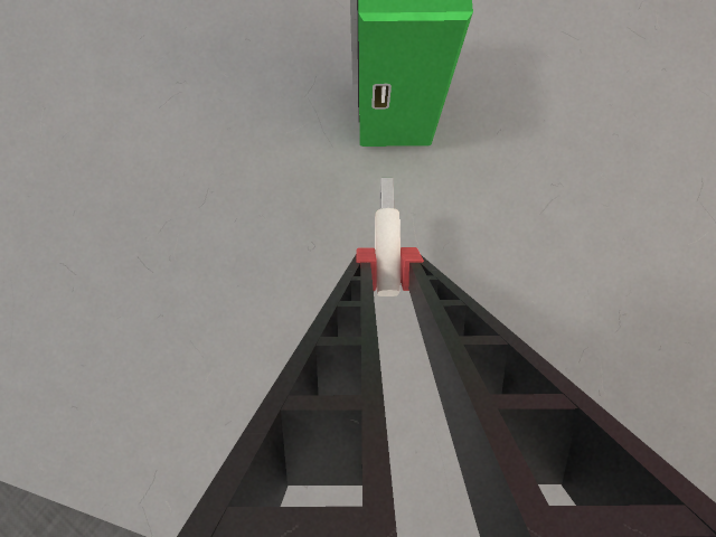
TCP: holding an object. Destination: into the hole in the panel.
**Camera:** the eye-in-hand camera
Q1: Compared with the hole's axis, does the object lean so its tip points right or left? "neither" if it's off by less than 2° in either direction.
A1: neither

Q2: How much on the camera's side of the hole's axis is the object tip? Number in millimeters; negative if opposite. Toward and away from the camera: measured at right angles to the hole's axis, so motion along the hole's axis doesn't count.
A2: 2

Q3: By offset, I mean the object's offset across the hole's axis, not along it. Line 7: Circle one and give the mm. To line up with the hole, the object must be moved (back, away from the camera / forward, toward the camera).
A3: Back, away from the camera, 2 mm

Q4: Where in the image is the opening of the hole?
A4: [381, 96]

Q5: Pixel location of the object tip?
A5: [386, 184]

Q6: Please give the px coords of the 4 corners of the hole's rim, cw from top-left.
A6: [375, 85], [388, 85], [386, 107], [374, 107]

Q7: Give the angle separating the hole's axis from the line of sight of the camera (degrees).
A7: 52

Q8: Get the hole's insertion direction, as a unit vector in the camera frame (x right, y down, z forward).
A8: [-0.01, -0.97, 0.25]

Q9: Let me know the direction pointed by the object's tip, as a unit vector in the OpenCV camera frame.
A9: [0.00, -0.97, 0.25]

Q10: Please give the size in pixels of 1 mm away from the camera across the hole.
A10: 1.7

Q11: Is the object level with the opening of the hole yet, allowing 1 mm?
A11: No

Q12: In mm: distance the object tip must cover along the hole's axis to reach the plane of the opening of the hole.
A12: 39 mm

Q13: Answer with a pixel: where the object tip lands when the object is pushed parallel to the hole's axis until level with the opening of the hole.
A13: [383, 93]

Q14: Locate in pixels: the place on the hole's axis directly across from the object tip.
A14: [383, 187]
